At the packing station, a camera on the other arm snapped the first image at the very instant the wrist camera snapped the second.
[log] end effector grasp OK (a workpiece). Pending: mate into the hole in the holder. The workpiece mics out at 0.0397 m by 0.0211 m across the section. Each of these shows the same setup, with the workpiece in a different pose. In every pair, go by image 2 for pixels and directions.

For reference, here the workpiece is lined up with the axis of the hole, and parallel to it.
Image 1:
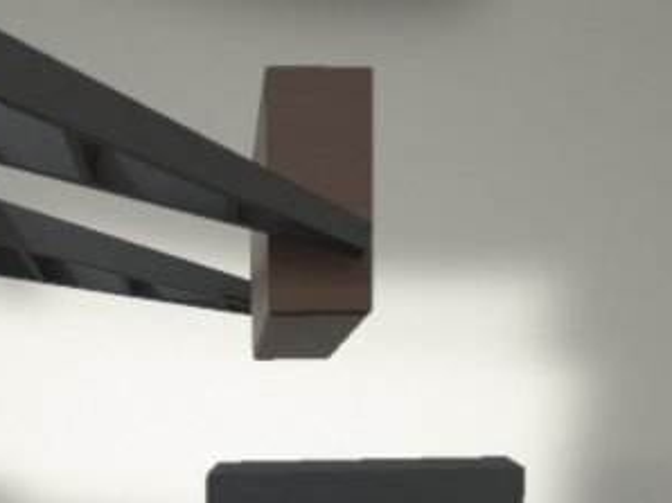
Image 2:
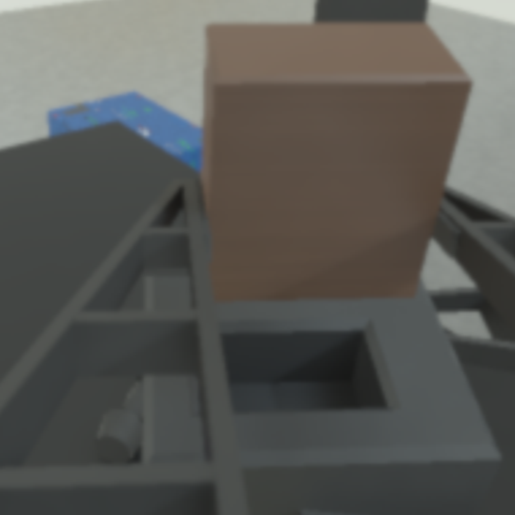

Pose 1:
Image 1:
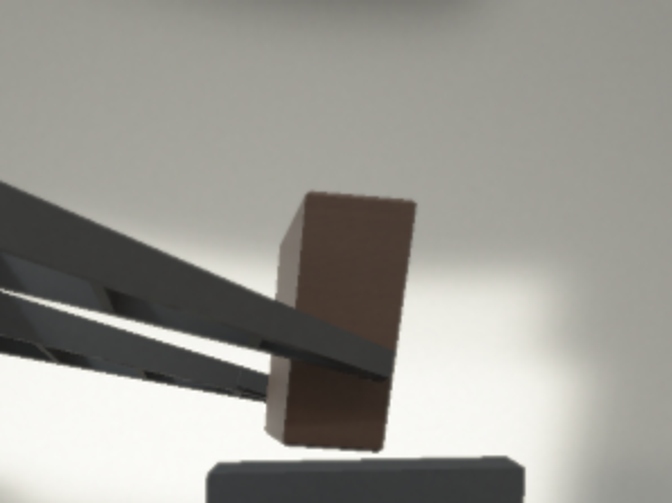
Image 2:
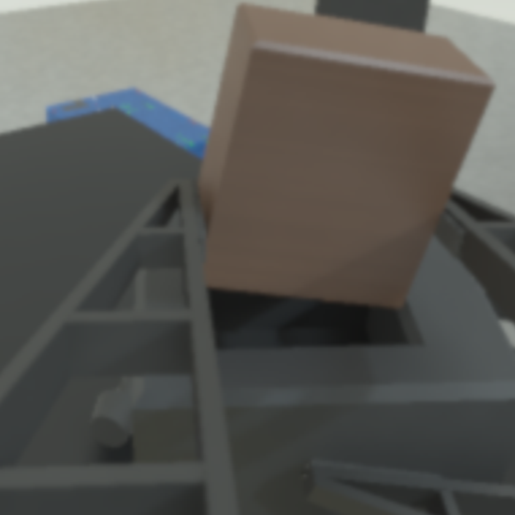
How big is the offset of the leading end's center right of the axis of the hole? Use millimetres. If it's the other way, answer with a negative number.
-1.9
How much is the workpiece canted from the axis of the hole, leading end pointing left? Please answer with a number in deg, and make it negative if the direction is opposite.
8
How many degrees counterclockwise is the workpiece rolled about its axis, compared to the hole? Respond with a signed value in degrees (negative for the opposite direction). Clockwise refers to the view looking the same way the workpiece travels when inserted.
0
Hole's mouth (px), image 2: (295, 297)
